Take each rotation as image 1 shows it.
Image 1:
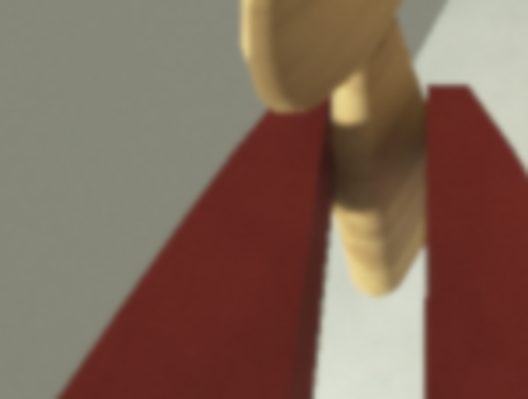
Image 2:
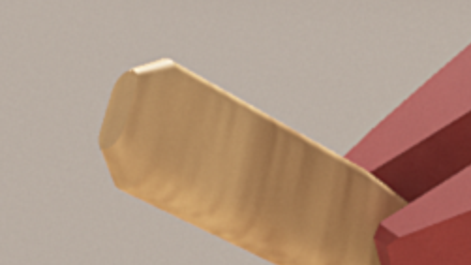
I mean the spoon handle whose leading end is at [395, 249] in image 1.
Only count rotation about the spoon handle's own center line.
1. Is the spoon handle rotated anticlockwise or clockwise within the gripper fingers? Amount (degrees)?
30° clockwise
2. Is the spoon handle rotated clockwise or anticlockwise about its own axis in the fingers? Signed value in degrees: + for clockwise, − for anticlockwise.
30
